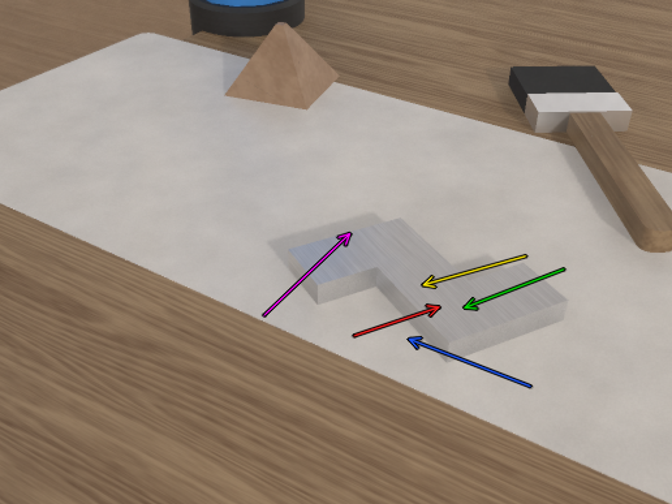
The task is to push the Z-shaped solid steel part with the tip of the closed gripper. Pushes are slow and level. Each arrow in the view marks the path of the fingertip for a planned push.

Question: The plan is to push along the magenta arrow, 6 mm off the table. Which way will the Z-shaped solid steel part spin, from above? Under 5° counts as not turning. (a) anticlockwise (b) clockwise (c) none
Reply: b
